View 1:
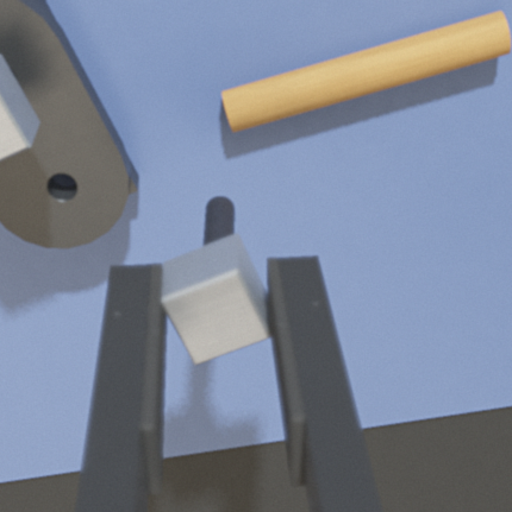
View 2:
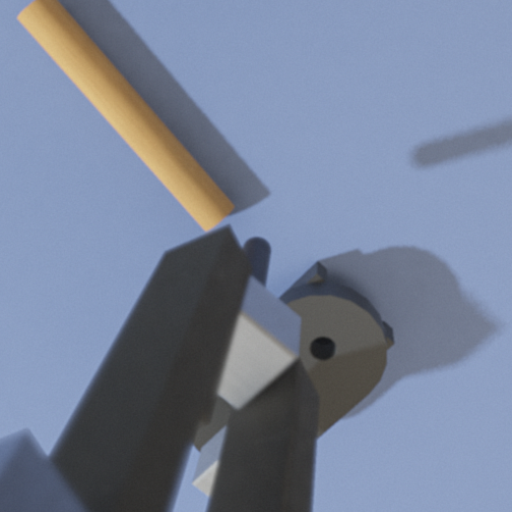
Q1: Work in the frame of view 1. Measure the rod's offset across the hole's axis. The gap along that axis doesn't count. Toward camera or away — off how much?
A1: 5.1 mm toward the camera.

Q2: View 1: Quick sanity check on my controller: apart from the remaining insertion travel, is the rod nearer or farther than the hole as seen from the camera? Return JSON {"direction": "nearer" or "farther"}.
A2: {"direction": "nearer"}

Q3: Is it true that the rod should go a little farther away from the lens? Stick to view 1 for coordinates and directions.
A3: Yes

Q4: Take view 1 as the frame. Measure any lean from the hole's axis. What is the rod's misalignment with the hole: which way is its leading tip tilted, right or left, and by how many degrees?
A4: Right, 3 degrees

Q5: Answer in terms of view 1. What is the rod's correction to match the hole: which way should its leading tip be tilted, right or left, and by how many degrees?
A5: Left, 3 degrees

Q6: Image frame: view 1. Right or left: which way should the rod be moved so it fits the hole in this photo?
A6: left
